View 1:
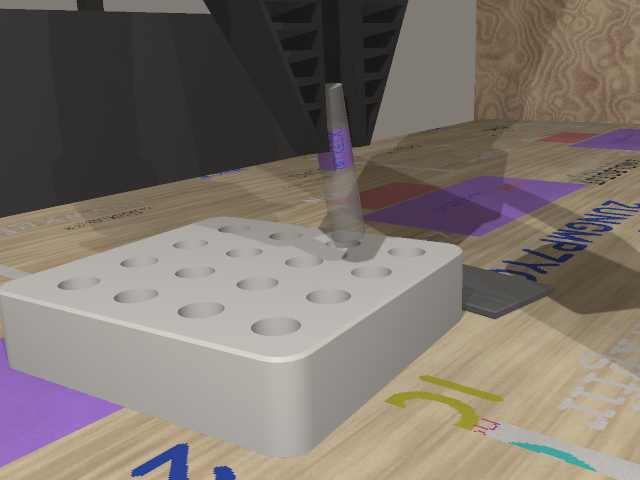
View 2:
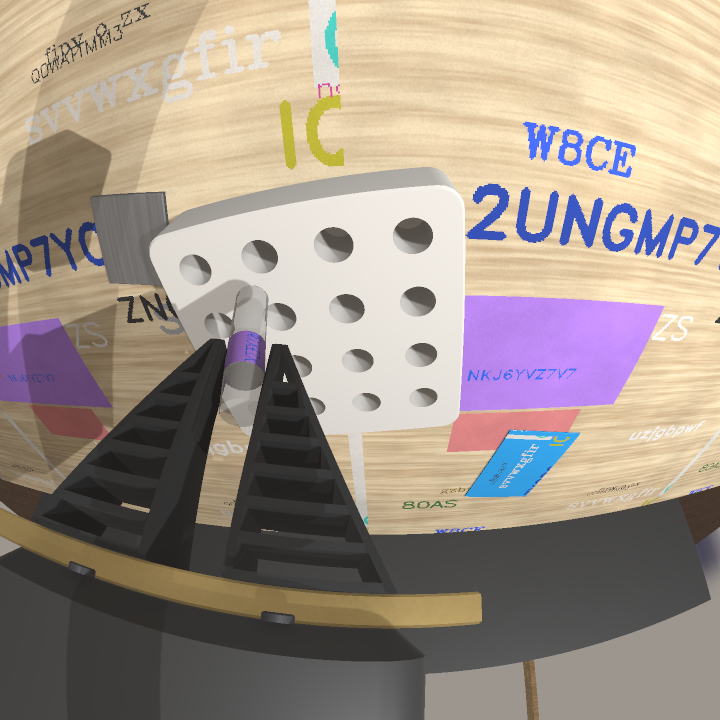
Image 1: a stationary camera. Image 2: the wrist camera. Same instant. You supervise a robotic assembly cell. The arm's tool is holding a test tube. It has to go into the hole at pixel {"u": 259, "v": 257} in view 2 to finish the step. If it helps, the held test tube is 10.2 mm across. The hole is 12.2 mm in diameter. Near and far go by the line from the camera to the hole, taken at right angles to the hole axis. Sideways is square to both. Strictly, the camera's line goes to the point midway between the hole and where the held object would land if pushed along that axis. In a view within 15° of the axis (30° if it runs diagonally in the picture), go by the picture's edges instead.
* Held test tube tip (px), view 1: (349, 236)
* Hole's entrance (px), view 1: (371, 272)
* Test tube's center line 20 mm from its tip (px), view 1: (338, 174)
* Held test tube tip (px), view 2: (252, 297)
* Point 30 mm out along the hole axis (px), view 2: (231, 311)
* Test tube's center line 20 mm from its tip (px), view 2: (247, 338)
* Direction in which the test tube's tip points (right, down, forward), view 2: [-0.17, -0.70, 0.69]
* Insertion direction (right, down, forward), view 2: [0.02, -0.69, 0.72]
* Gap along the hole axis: 9.3 mm
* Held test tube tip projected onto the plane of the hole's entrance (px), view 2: (259, 282)
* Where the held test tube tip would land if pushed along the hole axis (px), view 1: (349, 265)
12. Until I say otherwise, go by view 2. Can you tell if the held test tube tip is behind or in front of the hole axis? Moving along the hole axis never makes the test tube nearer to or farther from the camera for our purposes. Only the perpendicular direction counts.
Behind
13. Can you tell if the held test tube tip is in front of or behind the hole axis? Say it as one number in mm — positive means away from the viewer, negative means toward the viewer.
8.8
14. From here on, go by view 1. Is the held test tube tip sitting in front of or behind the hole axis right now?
Behind
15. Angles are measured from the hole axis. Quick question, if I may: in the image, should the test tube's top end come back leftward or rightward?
It should come back 8° rightward.
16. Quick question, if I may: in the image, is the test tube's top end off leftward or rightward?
It is off 8° leftward.
